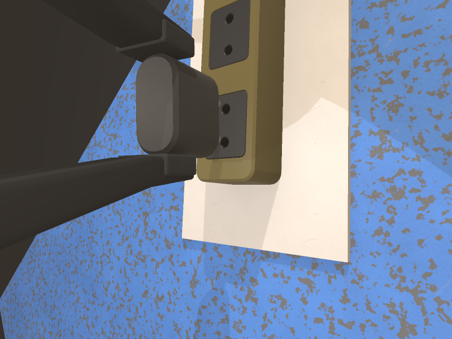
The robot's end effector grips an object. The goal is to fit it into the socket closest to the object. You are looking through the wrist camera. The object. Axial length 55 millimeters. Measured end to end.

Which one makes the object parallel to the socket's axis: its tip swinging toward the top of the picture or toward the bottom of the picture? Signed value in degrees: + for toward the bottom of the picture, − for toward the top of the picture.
1
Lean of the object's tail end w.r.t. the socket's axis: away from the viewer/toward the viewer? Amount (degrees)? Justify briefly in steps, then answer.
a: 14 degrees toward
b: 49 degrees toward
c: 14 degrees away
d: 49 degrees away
If it were straight, the object would be seen about 43° from end-on
It's seen about 29° from end-on
Its tail end leans 43 - 29 = 14° toward the viewer, so its tip points away from the viewer
Final answer: a
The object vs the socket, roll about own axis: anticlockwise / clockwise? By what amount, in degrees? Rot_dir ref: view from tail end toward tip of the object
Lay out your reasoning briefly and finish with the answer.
Across its tip, its midline runs from (217, 100) to (218, 142)
Matched to the socket, that would run from (217, 100) to (218, 142)
So it's rolled about 0°
Final answer: 0 degrees
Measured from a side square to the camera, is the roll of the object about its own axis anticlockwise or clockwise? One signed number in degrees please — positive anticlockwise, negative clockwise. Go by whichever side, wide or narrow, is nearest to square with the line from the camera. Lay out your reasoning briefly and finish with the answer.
Across its tip, its midline runs from (217, 100) to (218, 142)
Square to the camera, that would run from (223, 100) to (212, 142)
So it's rolled about 18° anticlockwise
Final answer: 18
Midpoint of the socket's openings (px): (225, 125)
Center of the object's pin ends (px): (217, 121)
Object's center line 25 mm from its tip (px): (193, 114)
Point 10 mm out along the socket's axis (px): (213, 122)
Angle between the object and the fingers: 0 degrees
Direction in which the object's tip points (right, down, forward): [0.44, 0.00, 0.90]
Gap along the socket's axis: 7.3 mm
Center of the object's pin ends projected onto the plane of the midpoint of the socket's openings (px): (226, 124)
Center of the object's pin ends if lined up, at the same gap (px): (216, 123)
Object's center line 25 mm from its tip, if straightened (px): (184, 111)
